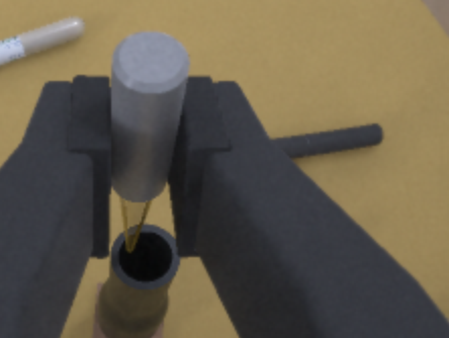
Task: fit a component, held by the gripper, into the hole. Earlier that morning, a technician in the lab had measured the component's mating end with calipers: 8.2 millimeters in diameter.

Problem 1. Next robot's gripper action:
Tilt the component's back end 4° toward the viewer, pivoting on its tip. Move the component 4.1 mm to the right. Then slide it straight in.
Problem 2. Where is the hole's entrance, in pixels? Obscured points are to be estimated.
[145, 256]
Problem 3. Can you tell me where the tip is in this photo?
[130, 248]
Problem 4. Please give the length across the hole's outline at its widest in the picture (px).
54
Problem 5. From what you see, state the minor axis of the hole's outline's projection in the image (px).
50
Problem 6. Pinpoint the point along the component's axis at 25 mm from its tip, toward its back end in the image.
[134, 209]
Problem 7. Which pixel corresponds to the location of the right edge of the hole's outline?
[172, 261]
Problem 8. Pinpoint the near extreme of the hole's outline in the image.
[140, 281]
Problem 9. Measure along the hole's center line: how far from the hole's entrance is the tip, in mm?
0.2 mm
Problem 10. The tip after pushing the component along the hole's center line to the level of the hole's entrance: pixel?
[129, 249]
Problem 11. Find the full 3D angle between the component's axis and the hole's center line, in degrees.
4
